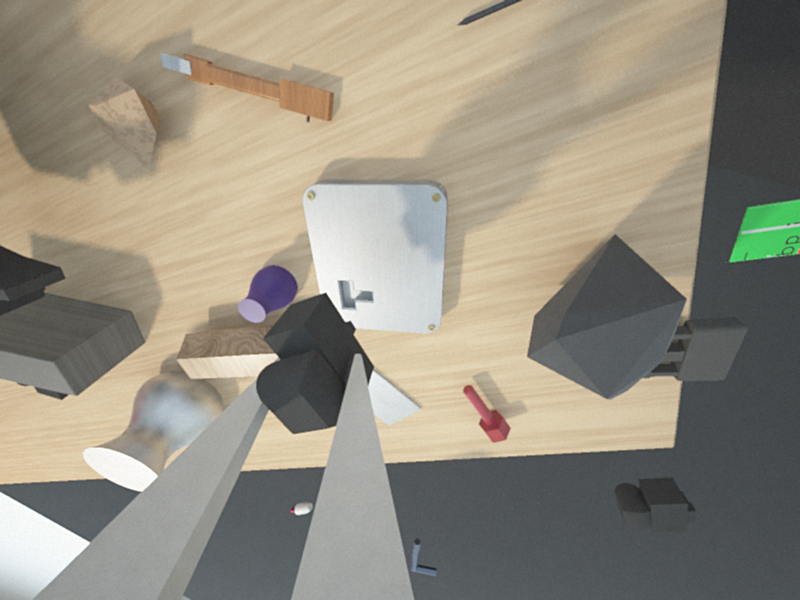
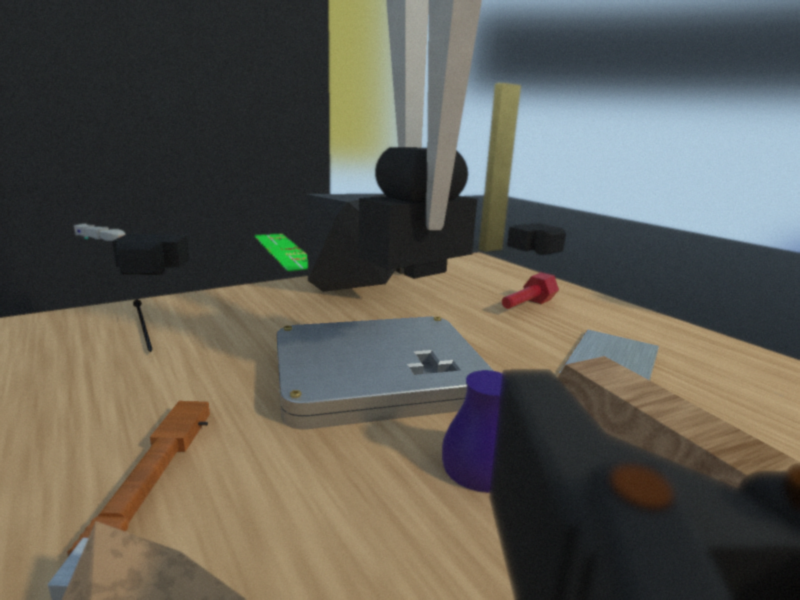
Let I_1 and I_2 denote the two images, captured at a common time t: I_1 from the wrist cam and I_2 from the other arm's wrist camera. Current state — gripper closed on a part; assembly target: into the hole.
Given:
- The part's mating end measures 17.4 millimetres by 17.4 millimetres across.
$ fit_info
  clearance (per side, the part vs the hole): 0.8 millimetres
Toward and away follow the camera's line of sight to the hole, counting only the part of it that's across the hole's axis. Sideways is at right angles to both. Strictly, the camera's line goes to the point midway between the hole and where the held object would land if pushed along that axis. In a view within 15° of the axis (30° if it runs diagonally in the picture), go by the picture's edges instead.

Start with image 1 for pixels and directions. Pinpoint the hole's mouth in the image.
[356, 296]

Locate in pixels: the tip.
[338, 328]

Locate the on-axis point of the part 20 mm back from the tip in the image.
[323, 358]

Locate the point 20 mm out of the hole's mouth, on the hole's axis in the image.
[346, 315]

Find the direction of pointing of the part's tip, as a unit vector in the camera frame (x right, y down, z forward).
[0.15, -0.54, 0.83]

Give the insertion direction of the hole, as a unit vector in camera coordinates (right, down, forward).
[0.15, -0.54, 0.83]

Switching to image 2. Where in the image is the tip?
[416, 270]

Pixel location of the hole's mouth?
[429, 361]

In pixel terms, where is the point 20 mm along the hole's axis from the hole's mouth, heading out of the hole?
[432, 318]

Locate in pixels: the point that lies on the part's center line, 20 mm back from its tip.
[419, 221]

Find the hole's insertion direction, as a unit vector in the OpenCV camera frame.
[-0.04, 0.94, 0.34]

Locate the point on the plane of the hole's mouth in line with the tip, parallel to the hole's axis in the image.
[411, 359]

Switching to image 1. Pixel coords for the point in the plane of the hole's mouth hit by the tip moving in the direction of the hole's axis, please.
[360, 285]

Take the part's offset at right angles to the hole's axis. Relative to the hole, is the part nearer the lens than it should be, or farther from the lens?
Nearer

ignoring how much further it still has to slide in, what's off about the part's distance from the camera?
it's too close

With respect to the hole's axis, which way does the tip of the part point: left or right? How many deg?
0.0°

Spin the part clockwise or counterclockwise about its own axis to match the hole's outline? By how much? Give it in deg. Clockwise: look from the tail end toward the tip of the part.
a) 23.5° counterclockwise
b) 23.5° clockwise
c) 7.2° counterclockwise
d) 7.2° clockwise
b

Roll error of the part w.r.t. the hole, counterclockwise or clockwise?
Counterclockwise
